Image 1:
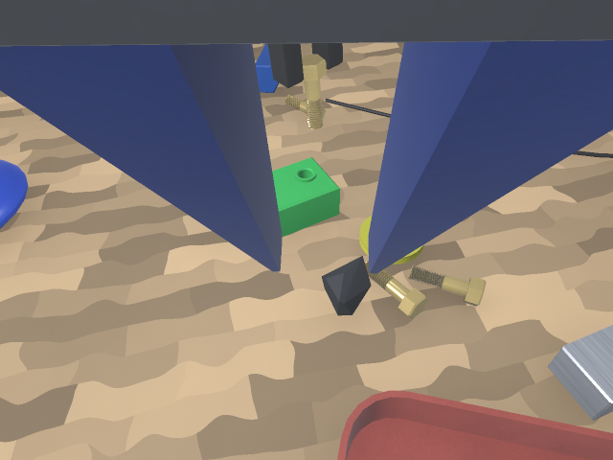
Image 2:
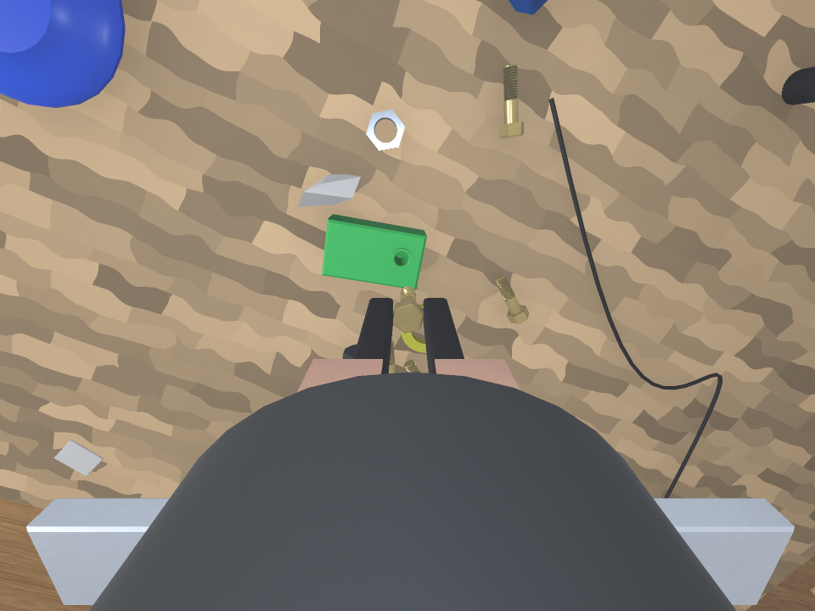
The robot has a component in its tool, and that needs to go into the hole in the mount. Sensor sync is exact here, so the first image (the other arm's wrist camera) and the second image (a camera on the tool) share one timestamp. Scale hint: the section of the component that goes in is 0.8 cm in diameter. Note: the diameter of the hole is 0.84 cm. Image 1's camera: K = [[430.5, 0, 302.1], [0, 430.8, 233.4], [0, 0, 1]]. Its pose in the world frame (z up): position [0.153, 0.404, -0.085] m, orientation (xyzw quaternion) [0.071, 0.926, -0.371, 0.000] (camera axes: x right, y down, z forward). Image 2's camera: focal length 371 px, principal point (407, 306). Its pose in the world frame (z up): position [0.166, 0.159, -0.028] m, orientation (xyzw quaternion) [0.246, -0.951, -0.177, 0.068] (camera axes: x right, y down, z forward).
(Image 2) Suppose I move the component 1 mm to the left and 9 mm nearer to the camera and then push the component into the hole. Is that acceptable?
No. Tilt the component's back end 2° to the right, pivoting on its tip. Then make that move, and push it straight in.

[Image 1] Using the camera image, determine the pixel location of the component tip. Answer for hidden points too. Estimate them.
(315, 126)

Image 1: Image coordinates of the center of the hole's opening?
(305, 173)

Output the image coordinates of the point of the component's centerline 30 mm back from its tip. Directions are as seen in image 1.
(310, 70)

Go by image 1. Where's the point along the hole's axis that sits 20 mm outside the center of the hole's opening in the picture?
(303, 144)

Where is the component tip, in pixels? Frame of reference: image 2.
(408, 293)

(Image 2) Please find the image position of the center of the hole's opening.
(401, 259)

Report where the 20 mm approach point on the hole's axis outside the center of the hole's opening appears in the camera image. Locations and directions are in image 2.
(402, 268)

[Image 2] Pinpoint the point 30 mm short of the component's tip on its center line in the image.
(408, 314)

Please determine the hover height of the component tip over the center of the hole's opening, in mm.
35 mm

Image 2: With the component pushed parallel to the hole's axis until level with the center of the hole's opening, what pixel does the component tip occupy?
(405, 273)

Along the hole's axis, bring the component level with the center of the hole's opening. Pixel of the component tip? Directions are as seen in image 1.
(317, 178)

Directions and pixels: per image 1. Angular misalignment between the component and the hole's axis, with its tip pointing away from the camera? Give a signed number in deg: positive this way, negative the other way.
0

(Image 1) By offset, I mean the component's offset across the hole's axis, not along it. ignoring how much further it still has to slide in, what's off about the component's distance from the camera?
it's too close

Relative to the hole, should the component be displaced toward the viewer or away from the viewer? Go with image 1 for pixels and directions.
Away from the viewer
